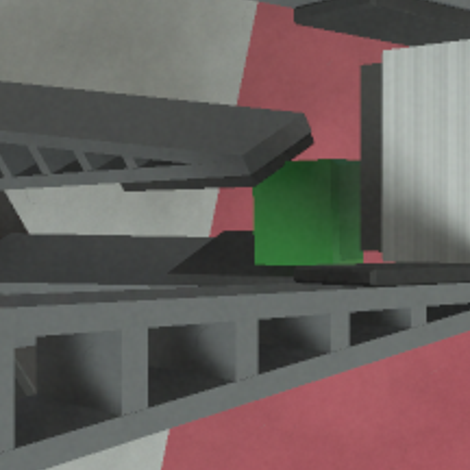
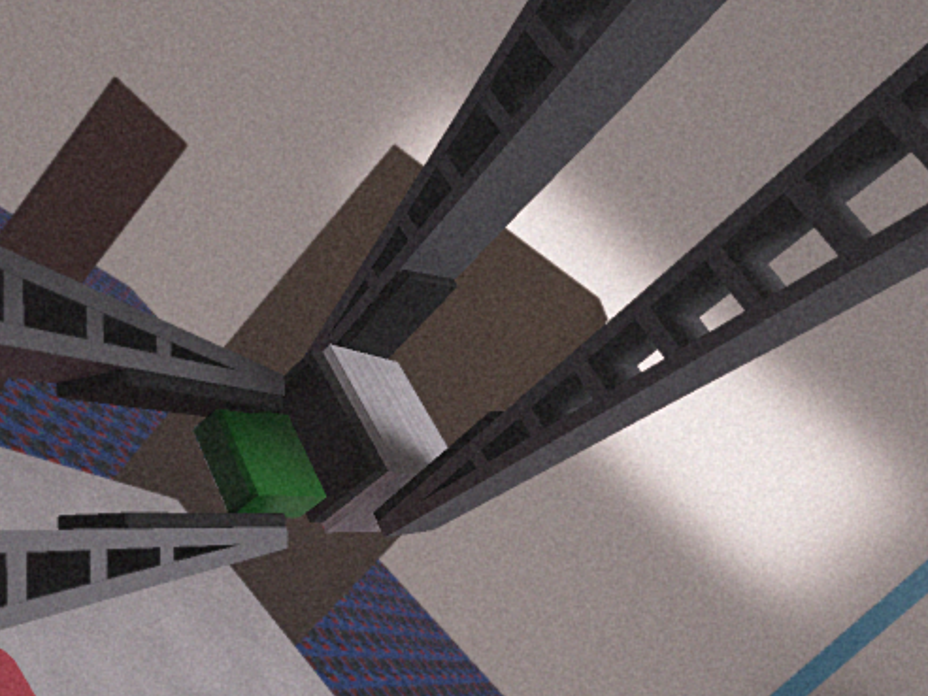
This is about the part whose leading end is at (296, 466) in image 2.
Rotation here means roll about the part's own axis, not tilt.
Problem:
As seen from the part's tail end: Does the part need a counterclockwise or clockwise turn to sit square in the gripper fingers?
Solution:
clockwise

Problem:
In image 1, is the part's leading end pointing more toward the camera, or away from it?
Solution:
toward

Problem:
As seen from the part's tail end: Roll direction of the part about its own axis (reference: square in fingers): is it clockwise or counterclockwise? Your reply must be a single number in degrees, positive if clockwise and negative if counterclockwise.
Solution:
-29
